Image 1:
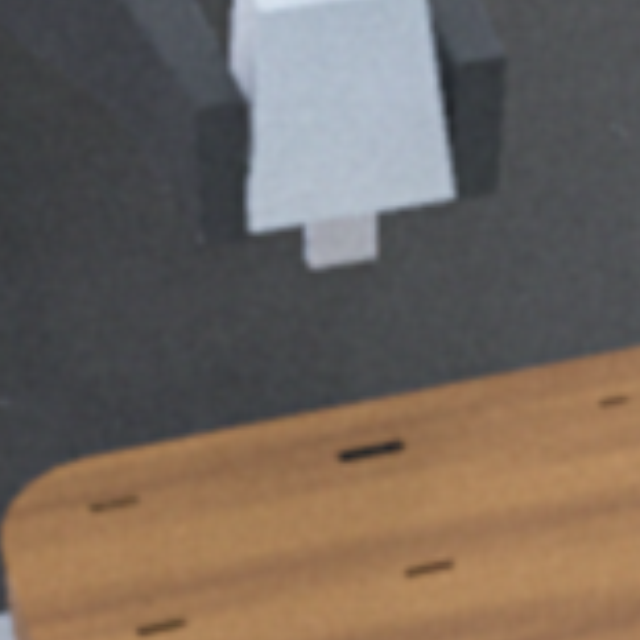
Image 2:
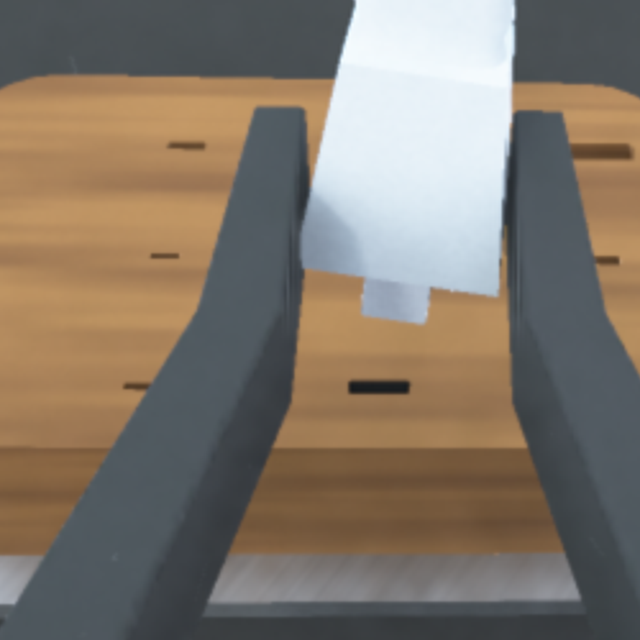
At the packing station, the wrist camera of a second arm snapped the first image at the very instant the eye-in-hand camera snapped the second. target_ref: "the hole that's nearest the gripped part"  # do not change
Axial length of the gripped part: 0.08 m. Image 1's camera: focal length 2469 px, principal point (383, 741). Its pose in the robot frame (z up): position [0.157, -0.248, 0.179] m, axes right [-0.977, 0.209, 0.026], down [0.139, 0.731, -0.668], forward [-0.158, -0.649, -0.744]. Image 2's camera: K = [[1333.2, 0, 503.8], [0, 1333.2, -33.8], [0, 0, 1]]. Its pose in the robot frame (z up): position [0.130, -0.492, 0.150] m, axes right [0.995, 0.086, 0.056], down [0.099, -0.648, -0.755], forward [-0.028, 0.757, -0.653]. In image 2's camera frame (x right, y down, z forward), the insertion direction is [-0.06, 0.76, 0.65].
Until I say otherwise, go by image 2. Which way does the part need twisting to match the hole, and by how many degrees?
Counterclockwise, 6.3°
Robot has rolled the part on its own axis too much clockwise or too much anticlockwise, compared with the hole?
clockwise
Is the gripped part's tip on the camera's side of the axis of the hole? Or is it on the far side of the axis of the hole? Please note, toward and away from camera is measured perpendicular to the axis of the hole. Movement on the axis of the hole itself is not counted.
Camera's side
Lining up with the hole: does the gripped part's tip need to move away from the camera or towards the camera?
Away
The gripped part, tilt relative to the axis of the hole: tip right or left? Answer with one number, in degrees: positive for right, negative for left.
-5.1
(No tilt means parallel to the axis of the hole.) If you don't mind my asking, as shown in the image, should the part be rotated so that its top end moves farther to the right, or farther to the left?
Its top end should move 5.1° farther to the left.
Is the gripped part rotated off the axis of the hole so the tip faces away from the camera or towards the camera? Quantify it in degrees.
6.7° towards
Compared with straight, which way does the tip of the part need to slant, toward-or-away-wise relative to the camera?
Away from the camera
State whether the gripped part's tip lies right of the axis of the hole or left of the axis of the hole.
Right
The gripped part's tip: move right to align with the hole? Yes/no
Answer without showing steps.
No
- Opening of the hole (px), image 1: (370, 451)
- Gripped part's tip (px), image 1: (342, 258)
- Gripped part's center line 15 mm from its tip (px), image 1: (337, 127)
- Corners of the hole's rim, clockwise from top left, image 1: (335, 452), (400, 439), (406, 450), (340, 463)
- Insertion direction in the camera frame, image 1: [-0.03, 0.67, 0.74]
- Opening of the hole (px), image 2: (379, 387)
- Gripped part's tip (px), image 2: (393, 315)
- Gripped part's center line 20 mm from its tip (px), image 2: (415, 152)
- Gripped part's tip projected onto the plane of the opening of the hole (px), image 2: (393, 426)
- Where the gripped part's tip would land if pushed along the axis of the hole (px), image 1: (339, 424)
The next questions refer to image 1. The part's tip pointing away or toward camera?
away
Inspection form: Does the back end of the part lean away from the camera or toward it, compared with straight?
The back end leans 8.1° toward the camera.
